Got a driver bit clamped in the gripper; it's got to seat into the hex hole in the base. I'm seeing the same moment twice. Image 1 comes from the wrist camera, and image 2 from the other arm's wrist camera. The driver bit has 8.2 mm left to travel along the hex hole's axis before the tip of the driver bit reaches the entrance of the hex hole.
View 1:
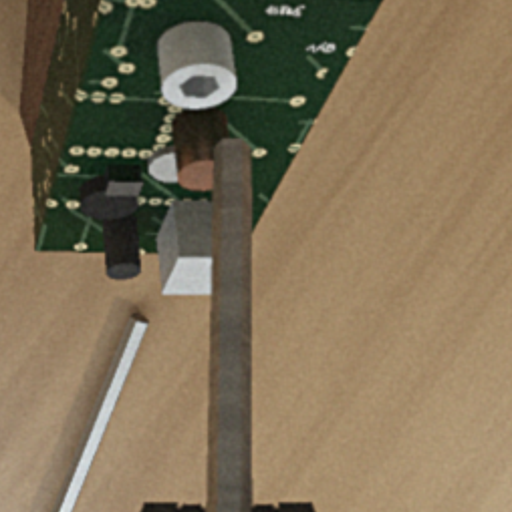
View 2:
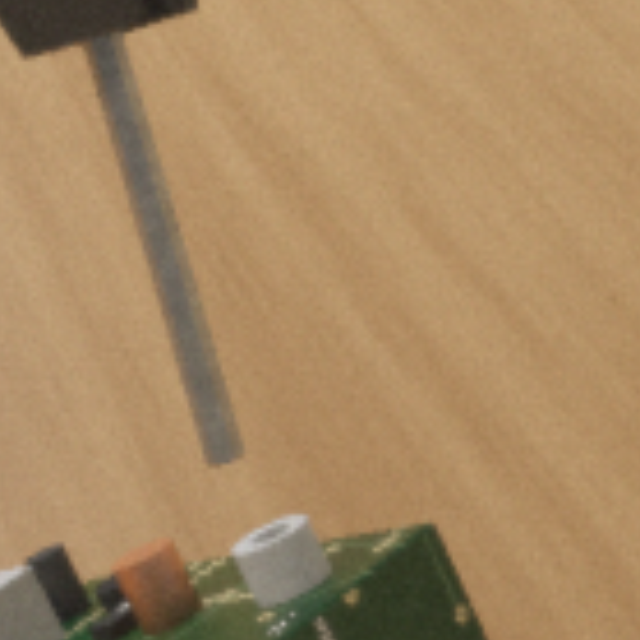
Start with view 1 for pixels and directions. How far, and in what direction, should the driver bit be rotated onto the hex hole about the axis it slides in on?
15 degrees clockwise
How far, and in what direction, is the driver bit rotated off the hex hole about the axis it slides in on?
15 degrees counterclockwise
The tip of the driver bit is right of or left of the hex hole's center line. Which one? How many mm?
right, 2 mm
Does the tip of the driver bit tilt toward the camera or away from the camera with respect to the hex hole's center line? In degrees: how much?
away, 7°
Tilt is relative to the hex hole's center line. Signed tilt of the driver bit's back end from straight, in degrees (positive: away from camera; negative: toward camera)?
-7°
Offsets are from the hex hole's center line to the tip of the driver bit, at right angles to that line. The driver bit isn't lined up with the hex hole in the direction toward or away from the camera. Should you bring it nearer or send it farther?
Farther
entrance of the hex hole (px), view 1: [199, 86]
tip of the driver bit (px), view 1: [232, 147]
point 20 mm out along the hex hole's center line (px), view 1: [221, 260]
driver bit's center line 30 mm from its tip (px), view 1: [229, 429]
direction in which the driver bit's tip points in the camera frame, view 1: [0.00, -0.79, 0.61]
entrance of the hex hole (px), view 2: [269, 533]
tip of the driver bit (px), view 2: [226, 461]
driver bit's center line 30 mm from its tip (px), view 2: [130, 134]
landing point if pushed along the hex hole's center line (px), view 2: [265, 542]
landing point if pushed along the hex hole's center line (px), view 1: [222, 78]
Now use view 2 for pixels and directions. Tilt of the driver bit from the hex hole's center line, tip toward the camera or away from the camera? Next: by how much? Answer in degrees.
toward, 2°
